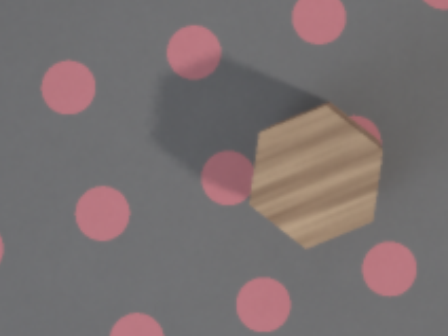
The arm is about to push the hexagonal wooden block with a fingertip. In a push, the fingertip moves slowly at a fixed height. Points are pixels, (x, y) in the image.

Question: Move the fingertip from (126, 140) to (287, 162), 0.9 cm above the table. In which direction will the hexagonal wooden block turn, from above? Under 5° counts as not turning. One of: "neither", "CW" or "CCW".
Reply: neither
